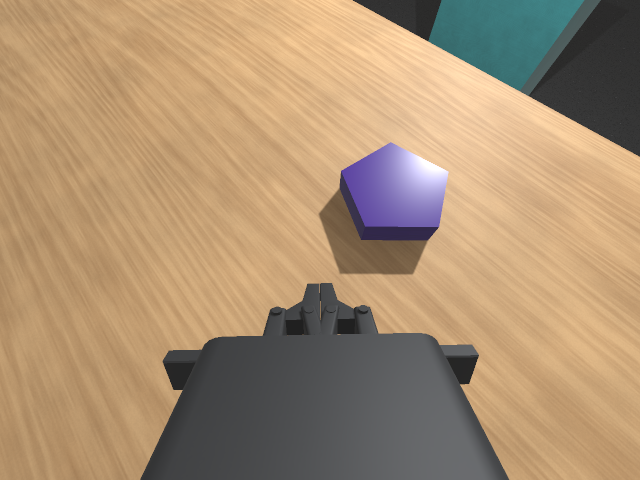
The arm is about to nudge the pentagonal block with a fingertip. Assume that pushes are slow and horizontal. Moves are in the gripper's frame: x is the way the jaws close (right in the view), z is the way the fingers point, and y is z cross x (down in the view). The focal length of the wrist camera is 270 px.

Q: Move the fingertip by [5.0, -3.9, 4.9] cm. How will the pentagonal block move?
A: It slides along with almost no turn.
